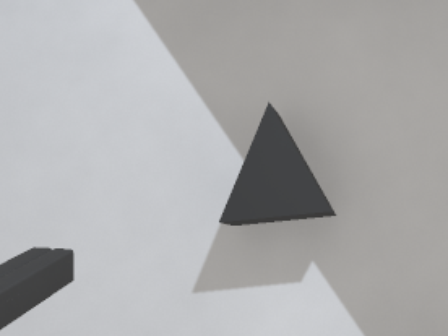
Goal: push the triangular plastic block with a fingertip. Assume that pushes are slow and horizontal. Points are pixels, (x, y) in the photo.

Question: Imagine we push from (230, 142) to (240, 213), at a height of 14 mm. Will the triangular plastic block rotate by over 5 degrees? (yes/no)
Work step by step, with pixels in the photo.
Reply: In the photo, it goes mostly down.
The center of mass is at (278, 181).
The push's line passes left of the center of mass.
Pushing down, left of the center of mass, turns it counterclockwise.
Answer: yes
